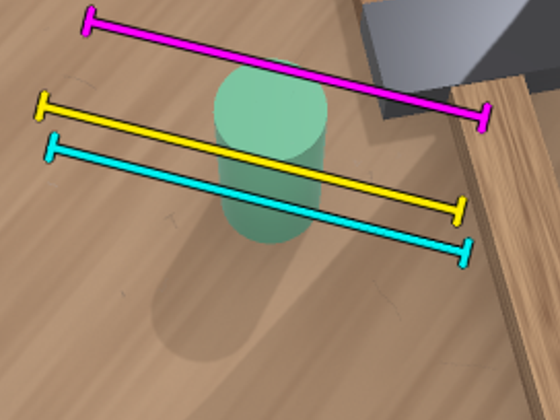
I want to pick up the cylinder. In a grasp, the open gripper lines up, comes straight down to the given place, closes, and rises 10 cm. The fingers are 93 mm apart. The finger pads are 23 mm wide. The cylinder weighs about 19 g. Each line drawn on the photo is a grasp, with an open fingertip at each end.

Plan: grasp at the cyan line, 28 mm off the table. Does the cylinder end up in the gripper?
Yes
